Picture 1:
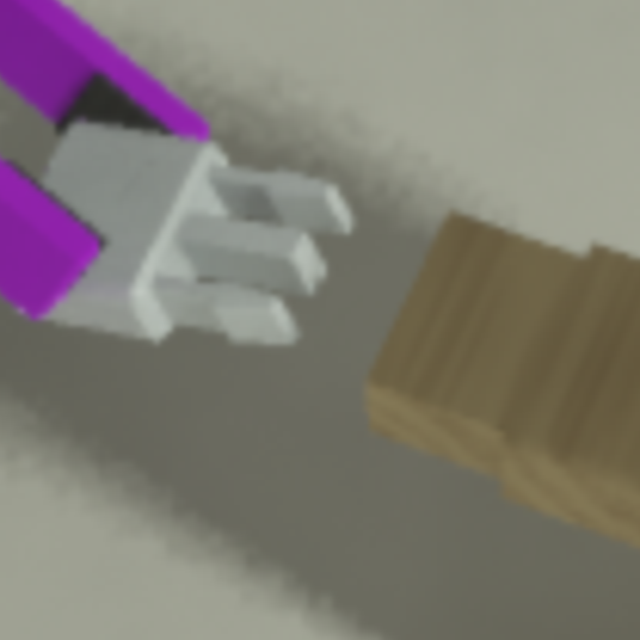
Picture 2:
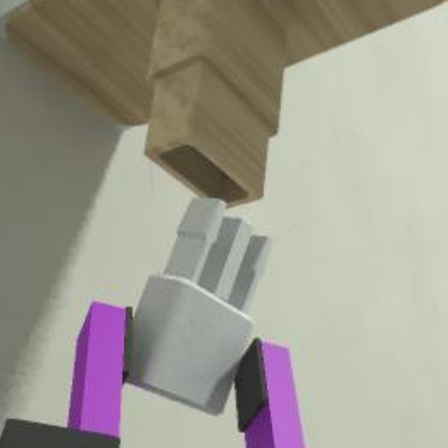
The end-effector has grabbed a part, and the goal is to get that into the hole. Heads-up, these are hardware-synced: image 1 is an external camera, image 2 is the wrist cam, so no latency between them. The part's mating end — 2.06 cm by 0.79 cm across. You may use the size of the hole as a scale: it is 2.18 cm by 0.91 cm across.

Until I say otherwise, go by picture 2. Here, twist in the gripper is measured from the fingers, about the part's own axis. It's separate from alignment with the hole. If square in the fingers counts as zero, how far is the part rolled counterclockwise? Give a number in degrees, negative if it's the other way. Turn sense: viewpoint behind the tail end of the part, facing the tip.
-30

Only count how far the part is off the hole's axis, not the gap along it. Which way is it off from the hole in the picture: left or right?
Right

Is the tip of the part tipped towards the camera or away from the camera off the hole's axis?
towards

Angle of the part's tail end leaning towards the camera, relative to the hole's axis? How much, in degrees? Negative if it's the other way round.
-12

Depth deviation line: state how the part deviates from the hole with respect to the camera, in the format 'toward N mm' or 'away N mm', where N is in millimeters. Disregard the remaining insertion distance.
toward 4.2 mm

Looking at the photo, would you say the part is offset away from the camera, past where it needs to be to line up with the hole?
No

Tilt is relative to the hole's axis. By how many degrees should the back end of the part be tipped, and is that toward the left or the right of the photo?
13°, toward the right.

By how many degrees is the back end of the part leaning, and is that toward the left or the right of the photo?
13°, toward the left.
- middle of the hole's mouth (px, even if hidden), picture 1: [410, 320]
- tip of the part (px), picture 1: [312, 264]
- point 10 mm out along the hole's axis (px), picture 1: [333, 293]
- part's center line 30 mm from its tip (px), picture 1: [101, 226]
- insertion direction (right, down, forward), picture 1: [0.92, 0.32, -0.24]
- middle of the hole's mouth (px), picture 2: [205, 176]
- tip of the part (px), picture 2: [234, 219]
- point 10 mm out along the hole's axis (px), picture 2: [200, 217]
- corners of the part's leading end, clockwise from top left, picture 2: [191, 197], [221, 198], [273, 240], [245, 237]
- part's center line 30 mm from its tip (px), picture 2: [182, 358]
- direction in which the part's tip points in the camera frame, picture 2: [0.33, -0.93, 0.16]
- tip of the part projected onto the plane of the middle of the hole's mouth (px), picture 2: [239, 170]
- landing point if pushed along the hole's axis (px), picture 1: [403, 296]
